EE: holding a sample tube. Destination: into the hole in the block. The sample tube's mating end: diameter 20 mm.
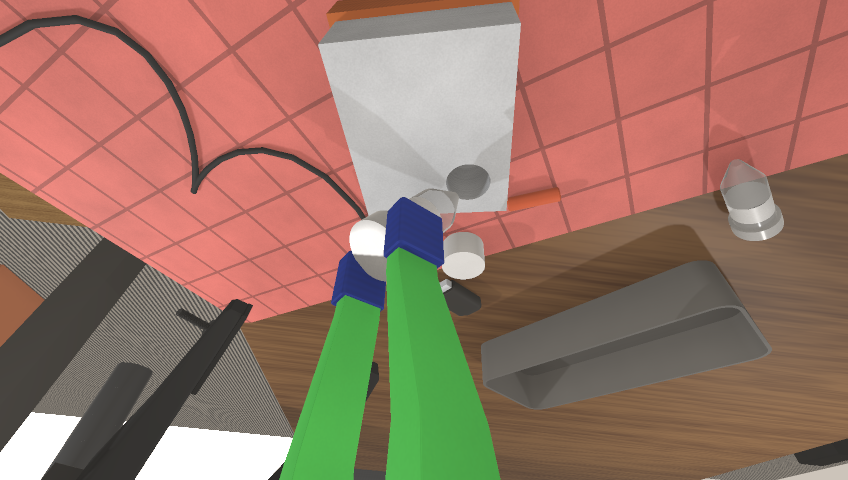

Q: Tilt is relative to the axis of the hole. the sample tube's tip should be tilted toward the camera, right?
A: yes
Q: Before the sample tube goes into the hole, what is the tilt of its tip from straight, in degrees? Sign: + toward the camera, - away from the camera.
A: -19°
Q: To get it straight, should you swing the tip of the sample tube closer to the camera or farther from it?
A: closer
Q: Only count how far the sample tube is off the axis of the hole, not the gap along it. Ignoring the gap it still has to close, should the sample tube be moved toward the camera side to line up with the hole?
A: Yes
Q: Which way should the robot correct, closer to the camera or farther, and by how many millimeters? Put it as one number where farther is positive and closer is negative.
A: -5 mm
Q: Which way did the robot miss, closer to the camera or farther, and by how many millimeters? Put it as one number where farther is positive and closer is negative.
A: +5 mm
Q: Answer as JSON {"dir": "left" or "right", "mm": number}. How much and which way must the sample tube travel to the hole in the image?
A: {"dir": "right", "mm": 7}
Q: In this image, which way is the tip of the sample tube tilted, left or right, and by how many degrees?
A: Right, 27 degrees
